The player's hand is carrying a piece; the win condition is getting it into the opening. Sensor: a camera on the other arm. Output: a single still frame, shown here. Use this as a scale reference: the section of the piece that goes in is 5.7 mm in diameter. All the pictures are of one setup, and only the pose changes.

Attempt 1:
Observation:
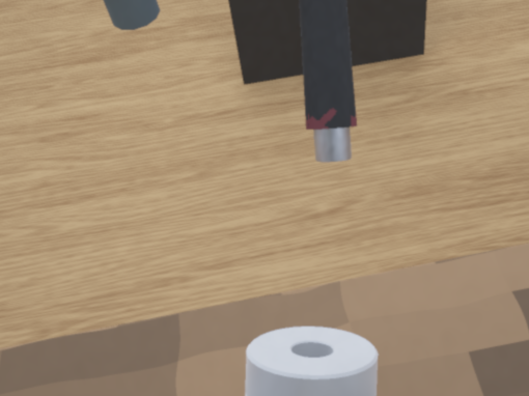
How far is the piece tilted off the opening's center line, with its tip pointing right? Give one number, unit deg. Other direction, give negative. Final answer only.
6

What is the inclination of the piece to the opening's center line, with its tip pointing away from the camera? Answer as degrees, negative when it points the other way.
0
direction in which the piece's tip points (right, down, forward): [0.07, 1.00, 0.02]
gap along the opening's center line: 29 mm

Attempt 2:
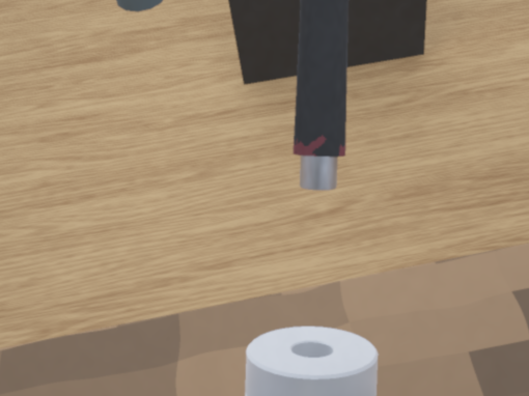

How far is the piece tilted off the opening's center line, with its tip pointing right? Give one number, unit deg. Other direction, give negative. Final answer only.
0

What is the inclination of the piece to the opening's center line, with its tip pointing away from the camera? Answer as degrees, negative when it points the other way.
0
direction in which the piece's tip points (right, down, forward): [-0.04, 1.00, 0.03]
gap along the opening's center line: 25 mm
